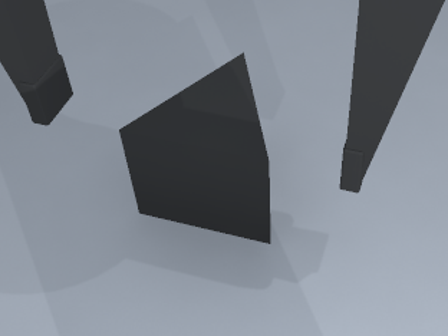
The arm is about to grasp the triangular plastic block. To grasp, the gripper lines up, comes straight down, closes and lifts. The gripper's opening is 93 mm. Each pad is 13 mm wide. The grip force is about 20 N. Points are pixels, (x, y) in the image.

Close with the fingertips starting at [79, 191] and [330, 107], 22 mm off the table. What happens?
It's held firmly, and lifts cleanly.
